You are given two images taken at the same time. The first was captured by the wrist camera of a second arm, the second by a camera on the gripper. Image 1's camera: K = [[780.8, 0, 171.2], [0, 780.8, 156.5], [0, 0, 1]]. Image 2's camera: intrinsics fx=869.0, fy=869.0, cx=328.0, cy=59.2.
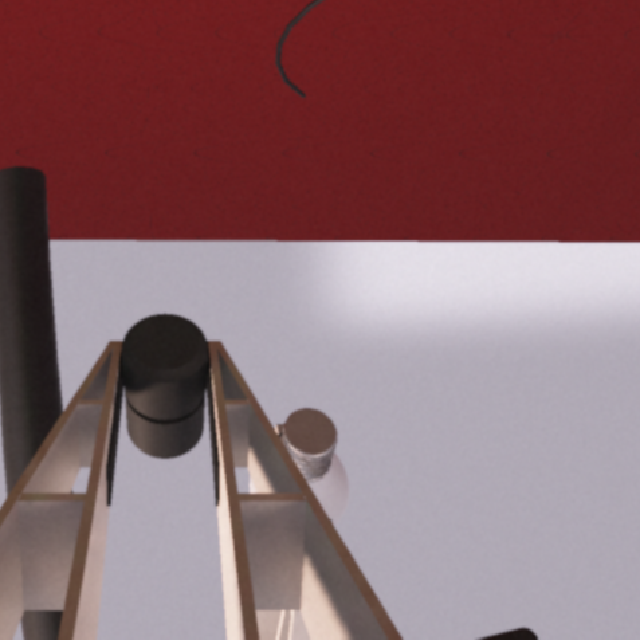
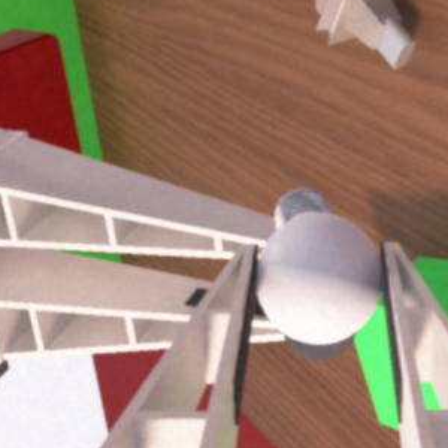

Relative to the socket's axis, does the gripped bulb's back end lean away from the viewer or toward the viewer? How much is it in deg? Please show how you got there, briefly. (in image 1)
Leading end at [310, 431]
10 mm back along its center line: [305, 453]
If it were straight, that would be at [305, 456]
The difference has a component of 2.7 px away from the viewer
At about 4.01 px/mm, that's 2.7 / 4.01 = 0.7 mm
Its back end leans asin(0.7 / 10) = 4° that way, so its leading end points toward the viewer
So: away, 4°

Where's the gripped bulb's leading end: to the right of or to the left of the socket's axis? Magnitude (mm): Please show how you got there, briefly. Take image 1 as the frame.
Leading end at [310, 431], socket at [165, 424]
Gap along the axis ≈ 1.0 mm
Pushed straight in, it lands at [311, 428]
Its miss has a component of 145.6 px to the right
Scale that way ≈ 4.61 px/mm
Offset = 145.6 / 4.61 = 31.6 mm
So: right, 31.6 mm
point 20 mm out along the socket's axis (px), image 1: [165, 472]
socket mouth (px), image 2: [320, 330]
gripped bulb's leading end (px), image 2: [301, 211]
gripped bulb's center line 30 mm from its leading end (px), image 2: [322, 288]
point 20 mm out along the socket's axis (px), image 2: [327, 390]
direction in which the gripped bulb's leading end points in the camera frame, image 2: [-0.15, -0.30, 0.94]
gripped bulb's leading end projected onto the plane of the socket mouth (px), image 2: [301, 209]
